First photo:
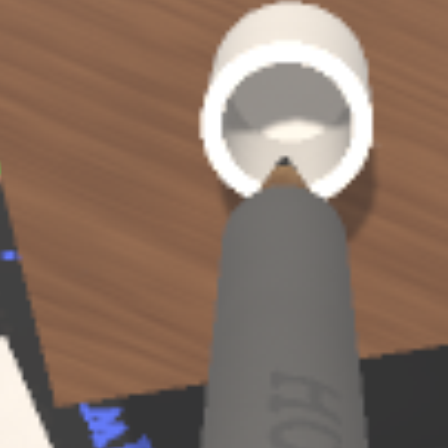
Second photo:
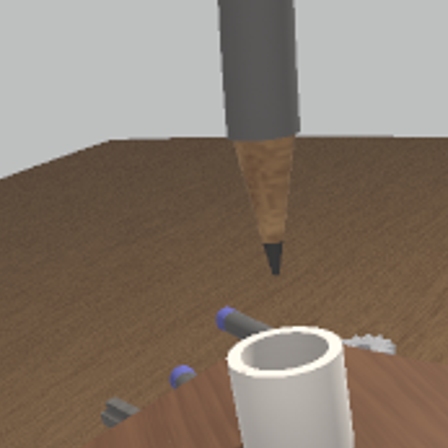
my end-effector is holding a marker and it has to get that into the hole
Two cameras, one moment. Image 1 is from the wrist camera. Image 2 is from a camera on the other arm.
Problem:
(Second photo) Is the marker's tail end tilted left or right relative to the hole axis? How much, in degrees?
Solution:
1° right
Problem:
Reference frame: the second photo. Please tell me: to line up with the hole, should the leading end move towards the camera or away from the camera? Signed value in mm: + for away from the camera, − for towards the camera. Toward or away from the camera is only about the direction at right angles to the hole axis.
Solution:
-0.4
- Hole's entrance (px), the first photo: (287, 126)
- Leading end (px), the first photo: (284, 162)
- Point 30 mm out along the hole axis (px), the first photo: (283, 182)
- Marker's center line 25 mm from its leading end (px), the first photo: (284, 214)
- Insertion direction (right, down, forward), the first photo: [0.02, -0.26, 0.97]
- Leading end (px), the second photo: (276, 274)
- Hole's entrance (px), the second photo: (284, 350)
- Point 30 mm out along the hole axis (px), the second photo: (270, 245)
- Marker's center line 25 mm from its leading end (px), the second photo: (267, 181)
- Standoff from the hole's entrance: 21.8 mm
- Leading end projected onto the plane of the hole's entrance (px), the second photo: (286, 349)
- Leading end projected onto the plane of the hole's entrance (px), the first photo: (287, 122)
